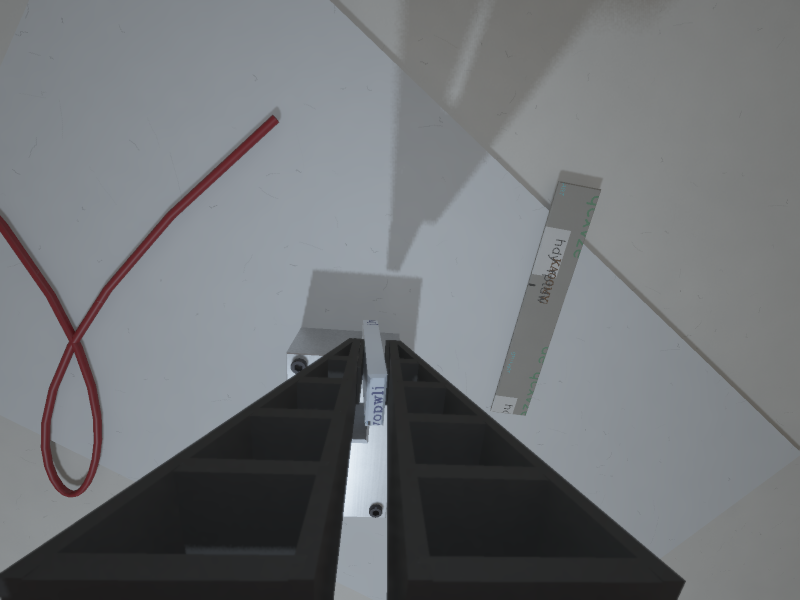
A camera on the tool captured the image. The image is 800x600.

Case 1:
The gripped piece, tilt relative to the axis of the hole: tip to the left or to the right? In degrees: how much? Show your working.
Tip at (369, 340)
30 mm back along its center line: (373, 381)
If it were straight, that would be at (365, 378)
The difference has a component of 8.7 px to the right
At about 3.04 px/mm, that's 8.7 / 3.04 = 2.9 mm
Its back end leans asin(2.9 / 30) = 6° that way, so its tip points to the left
Answer: left, 6 deg

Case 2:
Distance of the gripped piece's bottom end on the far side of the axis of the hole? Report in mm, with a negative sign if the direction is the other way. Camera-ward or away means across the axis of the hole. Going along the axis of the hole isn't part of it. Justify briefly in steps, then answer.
Tip at (369, 340), hole at (359, 423)
Gap along the axis ≈ 1.6 mm
Pushed straight in, it lands at (369, 338)
Its miss has a component of 84.8 px nearer to the camera
Scale that way ≈ 2.02 px/mm
Offset = 84.8 / 2.02 = 42.0 mm
Answer: -42.0

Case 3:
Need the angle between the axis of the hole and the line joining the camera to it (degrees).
38 deg

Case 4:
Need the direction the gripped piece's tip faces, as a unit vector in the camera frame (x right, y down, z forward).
[-0.13, -0.35, 0.93]

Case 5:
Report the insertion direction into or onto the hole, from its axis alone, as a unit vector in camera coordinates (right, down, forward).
[-0.04, -0.31, 0.95]
